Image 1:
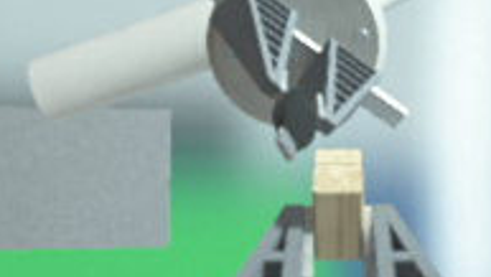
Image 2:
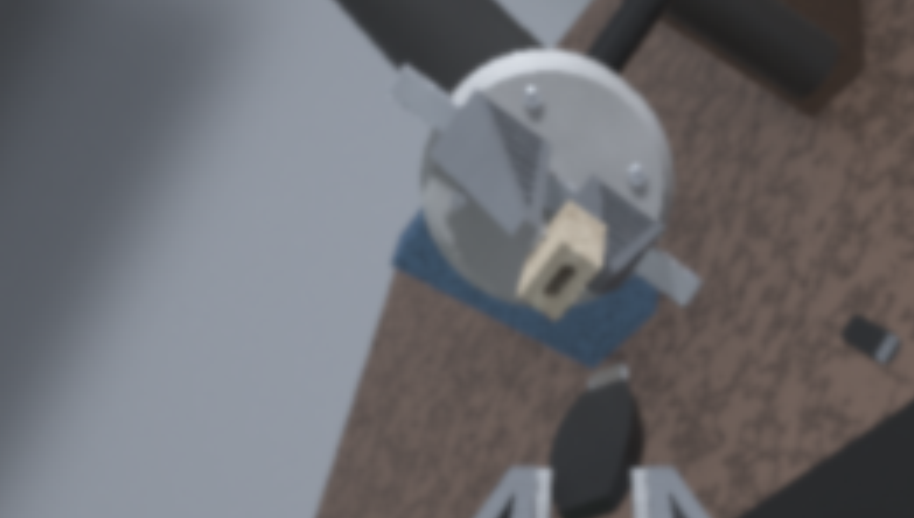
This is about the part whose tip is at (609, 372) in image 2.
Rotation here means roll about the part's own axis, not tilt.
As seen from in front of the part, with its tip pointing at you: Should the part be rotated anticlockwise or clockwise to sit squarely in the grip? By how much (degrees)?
23° anticlockwise
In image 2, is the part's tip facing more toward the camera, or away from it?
Away
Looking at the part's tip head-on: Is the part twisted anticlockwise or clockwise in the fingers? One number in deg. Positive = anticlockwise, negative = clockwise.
-23
